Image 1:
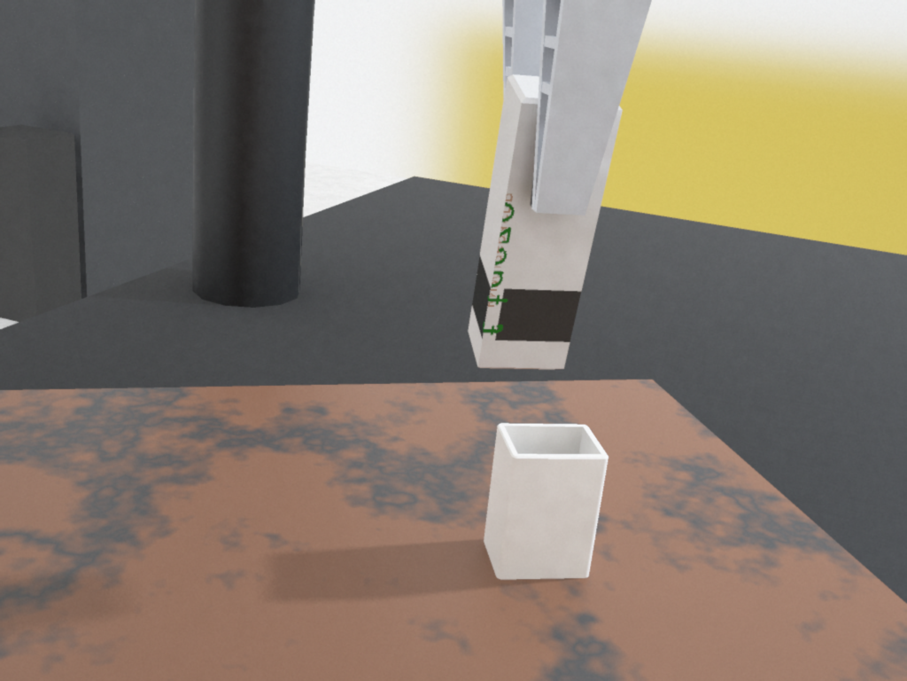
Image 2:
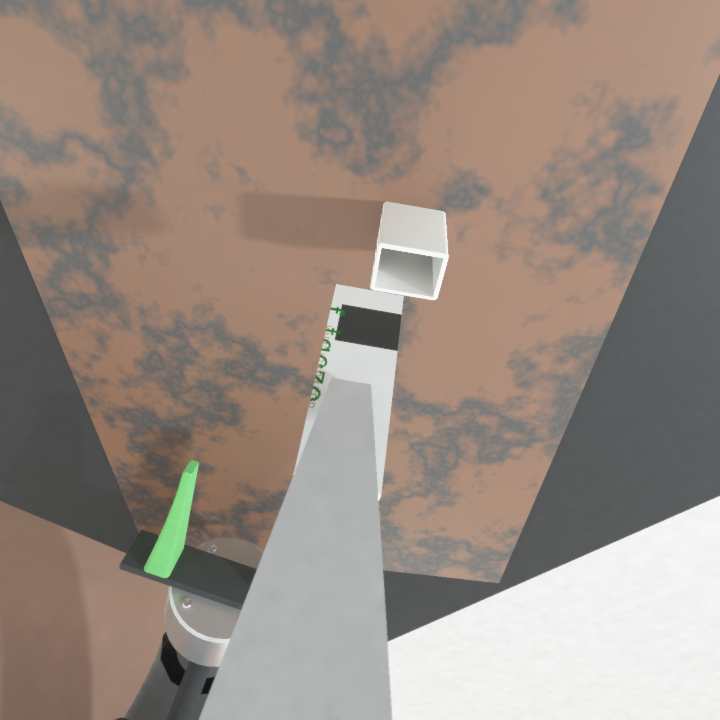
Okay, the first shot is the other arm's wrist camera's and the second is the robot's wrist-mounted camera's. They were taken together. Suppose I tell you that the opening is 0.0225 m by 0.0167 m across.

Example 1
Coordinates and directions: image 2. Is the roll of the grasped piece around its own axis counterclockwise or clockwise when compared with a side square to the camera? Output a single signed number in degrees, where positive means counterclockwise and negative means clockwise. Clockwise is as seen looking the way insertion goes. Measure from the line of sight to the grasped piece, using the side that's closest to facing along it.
-1
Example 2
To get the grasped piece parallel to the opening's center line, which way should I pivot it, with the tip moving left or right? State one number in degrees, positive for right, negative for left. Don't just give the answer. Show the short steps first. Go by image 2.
Tip at (367,304)
20 mm back along its center line: (359,352)
If it were straight, that would be at (361,341)
The difference has a component of 1.8 px left
At about 3.27 px/mm, that's 1.8 / 3.27 = 0.6 mm
Its back end leans asin(0.6 / 20) = 2° that way, so its tip points right
So: -2
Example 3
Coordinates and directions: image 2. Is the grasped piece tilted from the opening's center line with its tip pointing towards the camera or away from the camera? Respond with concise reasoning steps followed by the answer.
If it were straight, the grasped piece would be seen about 34° from end-on
It's seen about 47° from end-on
Its back end leans 47 - 34 = 13° away from the camera, so its tip points towards the camera
So: towards
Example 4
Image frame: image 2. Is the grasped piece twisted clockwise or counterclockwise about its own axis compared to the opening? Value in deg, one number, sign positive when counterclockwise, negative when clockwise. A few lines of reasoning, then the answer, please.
Across its tip, its midline runs from (337,299) to (396,309)
Matched to the opening, that would run from (337,299) to (396,309)
So it's rolled about 0°
So: 0
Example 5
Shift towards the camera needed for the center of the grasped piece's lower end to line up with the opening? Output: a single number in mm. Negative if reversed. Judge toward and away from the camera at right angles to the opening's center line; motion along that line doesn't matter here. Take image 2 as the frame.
-1.0
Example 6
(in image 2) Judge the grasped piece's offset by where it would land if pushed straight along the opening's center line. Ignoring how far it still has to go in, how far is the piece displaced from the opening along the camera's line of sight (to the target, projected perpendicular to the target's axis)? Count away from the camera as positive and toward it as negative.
-1.0 mm
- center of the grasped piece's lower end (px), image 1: (514,352)
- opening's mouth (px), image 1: (551,439)
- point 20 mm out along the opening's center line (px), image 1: (561,369)
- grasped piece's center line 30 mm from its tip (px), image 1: (534,248)
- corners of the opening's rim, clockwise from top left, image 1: (503,425), (583,426), (601,454), (517,454)
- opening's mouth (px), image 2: (408,273)
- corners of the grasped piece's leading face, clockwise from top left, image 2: (339,284), (400,295), (393,323), (336,313)
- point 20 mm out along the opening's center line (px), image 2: (406,303)
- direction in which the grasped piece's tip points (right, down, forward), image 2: [0.13, -0.79, 0.60]
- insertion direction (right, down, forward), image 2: [0.10, -0.64, 0.76]
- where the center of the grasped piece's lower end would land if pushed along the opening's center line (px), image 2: (372,267)
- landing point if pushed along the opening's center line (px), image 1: (503,439)
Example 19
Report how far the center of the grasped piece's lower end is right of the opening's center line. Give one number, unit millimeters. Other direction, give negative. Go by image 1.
-12.5
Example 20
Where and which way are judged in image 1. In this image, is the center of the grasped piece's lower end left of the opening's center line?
yes
